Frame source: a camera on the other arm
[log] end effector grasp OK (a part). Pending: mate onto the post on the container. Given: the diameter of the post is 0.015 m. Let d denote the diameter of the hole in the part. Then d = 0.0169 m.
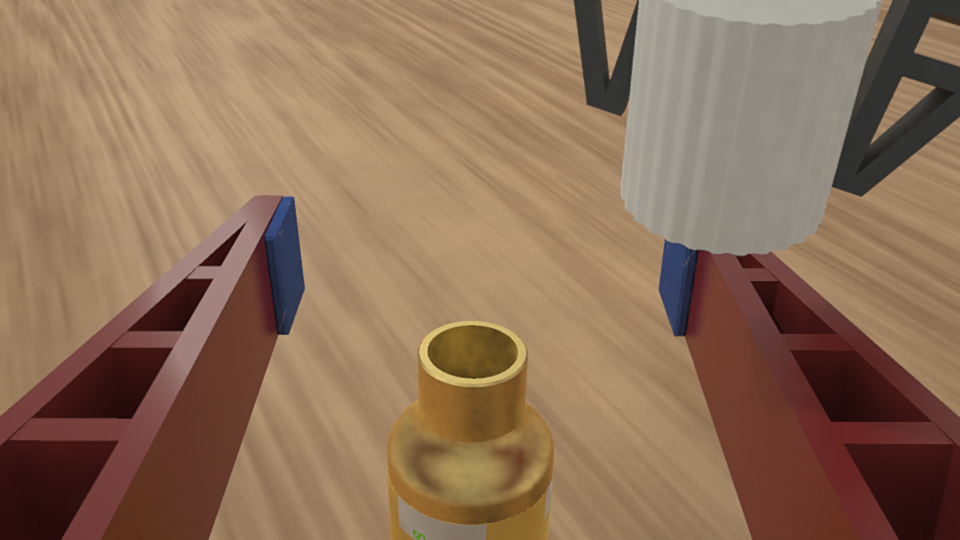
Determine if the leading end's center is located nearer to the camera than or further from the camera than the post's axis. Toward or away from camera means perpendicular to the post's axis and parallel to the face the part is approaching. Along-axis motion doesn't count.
nearer
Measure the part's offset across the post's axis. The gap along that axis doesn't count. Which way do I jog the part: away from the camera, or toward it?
away
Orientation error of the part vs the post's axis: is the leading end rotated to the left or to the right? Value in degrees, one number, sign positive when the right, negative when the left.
+1.1
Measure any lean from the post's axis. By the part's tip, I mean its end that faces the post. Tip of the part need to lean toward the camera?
Yes
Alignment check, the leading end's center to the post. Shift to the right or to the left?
left
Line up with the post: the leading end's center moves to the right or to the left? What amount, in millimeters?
26.9 mm left
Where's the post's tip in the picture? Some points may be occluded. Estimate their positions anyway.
x=472, y=350
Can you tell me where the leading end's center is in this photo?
x=719, y=197
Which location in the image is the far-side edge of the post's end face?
x=480, y=320
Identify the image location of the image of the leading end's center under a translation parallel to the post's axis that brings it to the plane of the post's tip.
x=679, y=419
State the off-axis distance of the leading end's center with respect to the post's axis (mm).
28.6
